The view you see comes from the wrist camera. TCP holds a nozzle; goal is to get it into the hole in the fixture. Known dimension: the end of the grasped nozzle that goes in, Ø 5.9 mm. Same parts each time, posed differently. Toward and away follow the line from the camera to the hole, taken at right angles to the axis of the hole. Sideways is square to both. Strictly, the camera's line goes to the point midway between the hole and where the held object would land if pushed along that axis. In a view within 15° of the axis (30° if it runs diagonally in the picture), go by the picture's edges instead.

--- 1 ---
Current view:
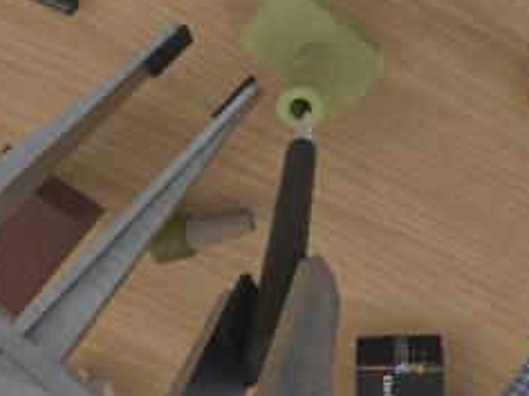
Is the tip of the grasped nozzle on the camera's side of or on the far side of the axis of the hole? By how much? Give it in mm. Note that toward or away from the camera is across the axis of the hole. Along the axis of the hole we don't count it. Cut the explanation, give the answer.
2.1 mm to the camera's side
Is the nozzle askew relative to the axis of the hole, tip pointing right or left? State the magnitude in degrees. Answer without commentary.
4 degrees left
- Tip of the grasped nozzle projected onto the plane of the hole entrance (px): (310, 105)

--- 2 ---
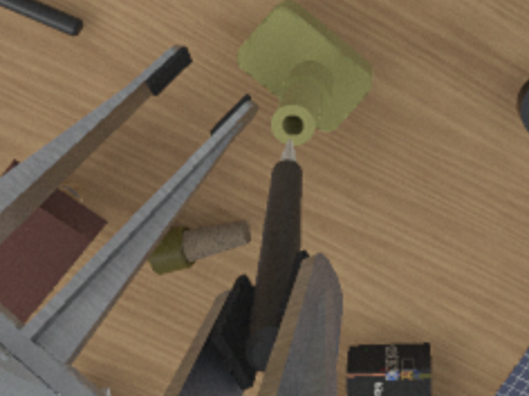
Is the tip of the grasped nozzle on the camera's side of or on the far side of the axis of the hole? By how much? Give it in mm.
2.1 mm to the camera's side
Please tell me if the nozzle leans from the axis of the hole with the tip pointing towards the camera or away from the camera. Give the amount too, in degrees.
5 degrees away
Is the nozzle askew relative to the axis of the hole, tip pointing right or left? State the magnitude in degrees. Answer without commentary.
5 degrees left
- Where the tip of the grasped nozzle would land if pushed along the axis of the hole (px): (298, 120)

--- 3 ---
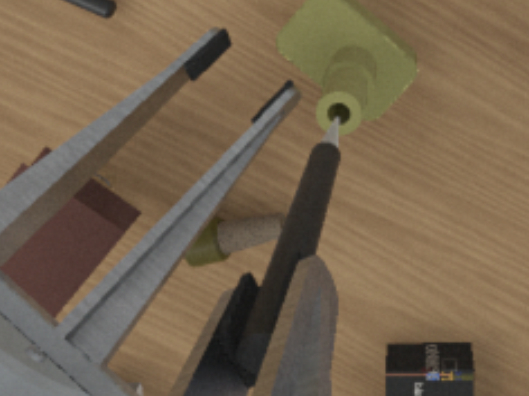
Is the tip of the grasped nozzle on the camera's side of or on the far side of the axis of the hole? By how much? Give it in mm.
0.0 mm
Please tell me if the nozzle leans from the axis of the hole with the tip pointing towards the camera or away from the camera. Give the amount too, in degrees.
0 degrees
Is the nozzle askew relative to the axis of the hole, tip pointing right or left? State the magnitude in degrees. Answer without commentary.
0 degrees
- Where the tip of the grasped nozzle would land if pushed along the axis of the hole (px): (338, 113)

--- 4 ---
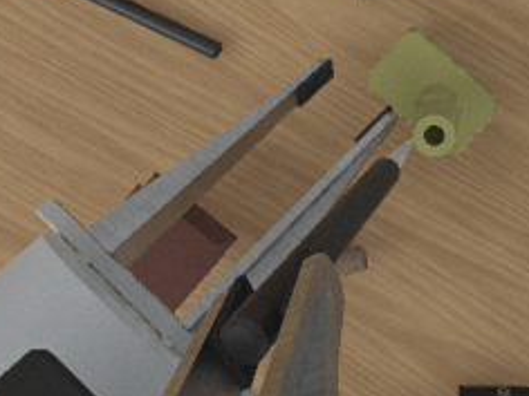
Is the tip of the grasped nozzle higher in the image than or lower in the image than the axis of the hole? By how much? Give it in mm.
4.0 mm higher
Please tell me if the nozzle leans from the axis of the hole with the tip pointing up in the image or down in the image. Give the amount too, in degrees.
3 degrees up
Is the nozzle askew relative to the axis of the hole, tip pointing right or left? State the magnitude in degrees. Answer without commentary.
10 degrees right
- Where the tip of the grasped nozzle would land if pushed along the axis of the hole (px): (416, 123)

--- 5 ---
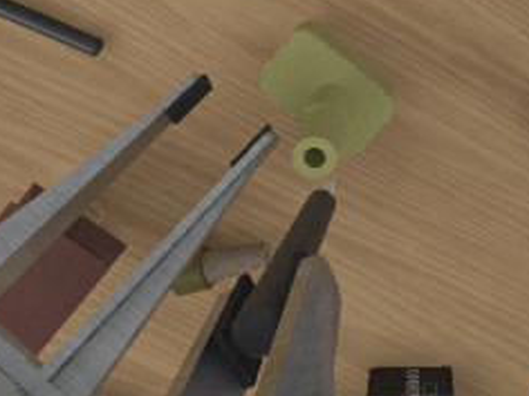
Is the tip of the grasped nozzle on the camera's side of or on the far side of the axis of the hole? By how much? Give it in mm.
0.9 mm to the far side
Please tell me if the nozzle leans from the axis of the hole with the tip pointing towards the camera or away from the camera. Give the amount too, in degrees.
12 degrees away
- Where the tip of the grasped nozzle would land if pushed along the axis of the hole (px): (336, 166)

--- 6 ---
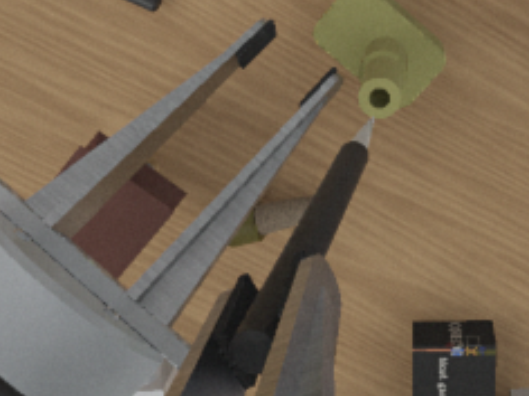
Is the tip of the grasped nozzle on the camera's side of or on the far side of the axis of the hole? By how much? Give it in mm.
0.5 mm to the camera's side
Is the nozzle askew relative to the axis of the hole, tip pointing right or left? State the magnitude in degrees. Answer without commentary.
6 degrees right
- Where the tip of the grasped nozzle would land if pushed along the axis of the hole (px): (376, 96)

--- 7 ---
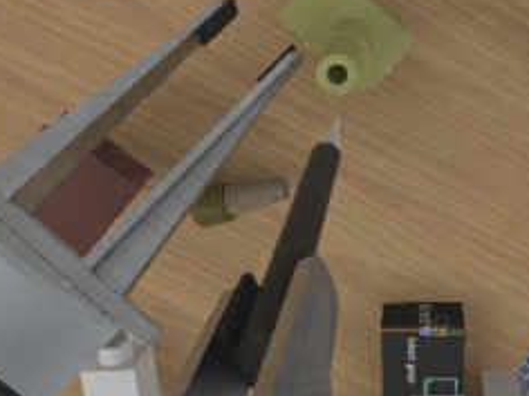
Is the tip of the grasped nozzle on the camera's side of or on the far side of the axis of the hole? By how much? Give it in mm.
4.7 mm to the far side
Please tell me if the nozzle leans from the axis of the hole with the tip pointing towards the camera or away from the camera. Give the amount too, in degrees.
0 degrees
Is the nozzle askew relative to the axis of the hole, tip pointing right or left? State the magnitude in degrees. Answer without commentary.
0 degrees
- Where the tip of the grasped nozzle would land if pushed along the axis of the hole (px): (345, 92)

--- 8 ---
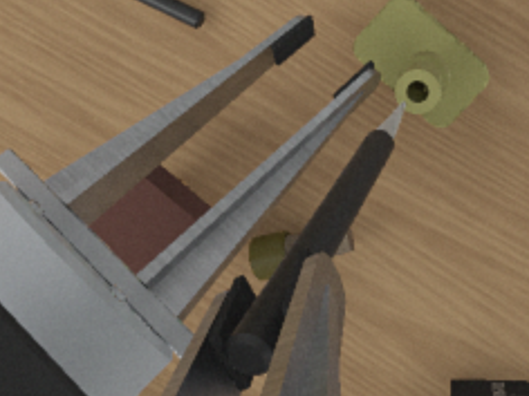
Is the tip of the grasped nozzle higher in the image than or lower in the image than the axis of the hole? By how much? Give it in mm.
1.7 mm lower
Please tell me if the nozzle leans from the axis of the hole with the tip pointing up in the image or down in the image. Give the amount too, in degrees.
12 degrees up
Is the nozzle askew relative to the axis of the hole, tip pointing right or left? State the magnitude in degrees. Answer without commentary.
8 degrees right
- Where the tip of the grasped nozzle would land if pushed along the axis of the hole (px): (407, 97)
